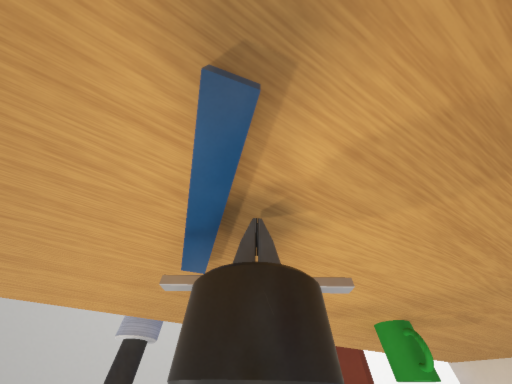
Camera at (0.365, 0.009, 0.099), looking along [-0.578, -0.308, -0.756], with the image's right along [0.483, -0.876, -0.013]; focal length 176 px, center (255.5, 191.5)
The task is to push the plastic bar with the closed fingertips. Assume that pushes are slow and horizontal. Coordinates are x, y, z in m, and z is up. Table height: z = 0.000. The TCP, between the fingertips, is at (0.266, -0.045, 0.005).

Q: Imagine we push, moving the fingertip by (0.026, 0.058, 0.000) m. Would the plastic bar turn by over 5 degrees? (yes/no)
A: yes

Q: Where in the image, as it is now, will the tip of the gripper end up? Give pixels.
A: (197, 168)
